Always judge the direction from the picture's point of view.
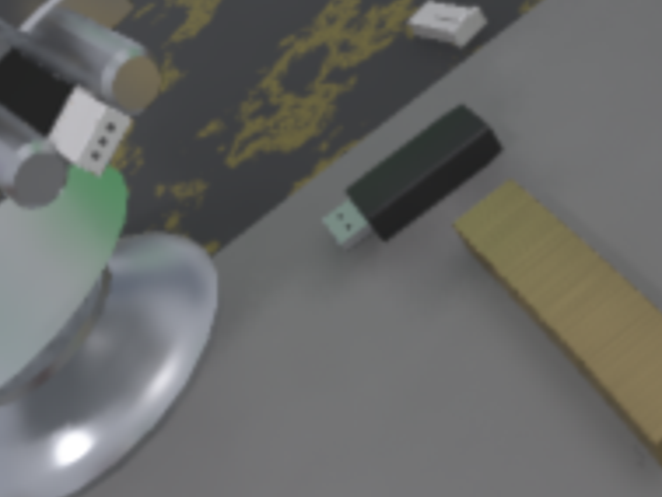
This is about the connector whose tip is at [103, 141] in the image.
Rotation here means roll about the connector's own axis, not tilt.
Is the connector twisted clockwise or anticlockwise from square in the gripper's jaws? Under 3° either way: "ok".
anticlockwise
